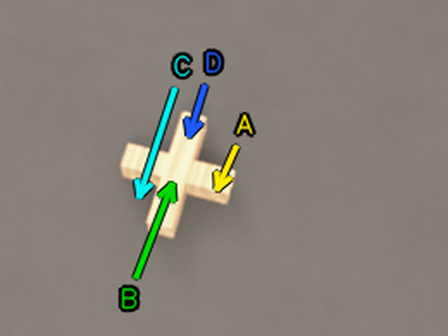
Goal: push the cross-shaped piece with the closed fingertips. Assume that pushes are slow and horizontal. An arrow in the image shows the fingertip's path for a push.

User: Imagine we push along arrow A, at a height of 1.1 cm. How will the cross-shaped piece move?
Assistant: It slides, and turns clockwise by about 20° (seen from above).
